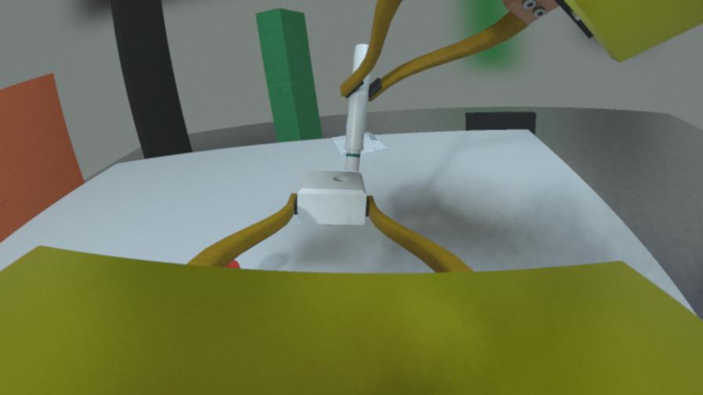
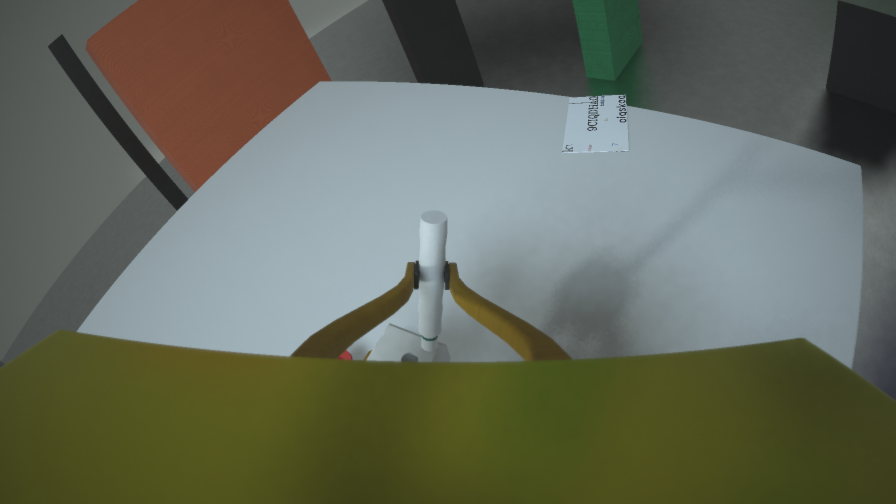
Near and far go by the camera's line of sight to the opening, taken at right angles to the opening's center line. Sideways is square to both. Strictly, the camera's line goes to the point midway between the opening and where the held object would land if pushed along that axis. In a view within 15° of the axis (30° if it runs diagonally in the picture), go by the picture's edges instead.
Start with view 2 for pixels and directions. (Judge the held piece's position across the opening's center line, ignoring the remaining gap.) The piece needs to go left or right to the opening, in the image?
Left
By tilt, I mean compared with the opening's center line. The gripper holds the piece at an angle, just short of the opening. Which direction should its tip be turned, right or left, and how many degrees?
Right, 15 degrees
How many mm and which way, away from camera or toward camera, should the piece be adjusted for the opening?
2.0 mm toward the camera.
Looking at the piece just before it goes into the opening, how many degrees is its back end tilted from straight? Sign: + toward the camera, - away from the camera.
-9°
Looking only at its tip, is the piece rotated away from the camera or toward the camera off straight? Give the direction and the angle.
Toward the camera, 9°
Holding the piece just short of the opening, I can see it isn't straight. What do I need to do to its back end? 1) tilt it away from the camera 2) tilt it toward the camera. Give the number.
2
